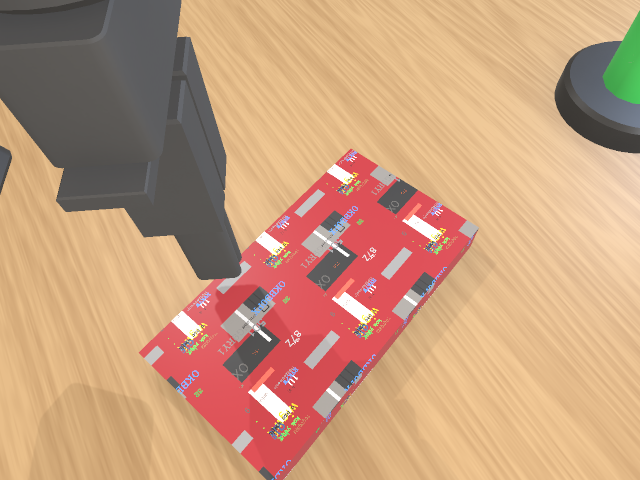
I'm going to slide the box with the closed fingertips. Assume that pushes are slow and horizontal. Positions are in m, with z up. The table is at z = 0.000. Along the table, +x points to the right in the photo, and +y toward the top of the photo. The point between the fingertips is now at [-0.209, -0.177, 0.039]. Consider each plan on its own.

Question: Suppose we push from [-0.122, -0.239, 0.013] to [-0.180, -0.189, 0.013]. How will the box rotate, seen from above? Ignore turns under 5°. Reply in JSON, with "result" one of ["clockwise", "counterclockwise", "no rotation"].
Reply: {"result": "clockwise"}

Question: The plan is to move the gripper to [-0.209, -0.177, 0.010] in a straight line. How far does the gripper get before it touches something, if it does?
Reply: About 0.017 m

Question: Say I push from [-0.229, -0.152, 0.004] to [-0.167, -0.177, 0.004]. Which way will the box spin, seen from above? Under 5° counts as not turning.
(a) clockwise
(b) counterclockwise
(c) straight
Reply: c
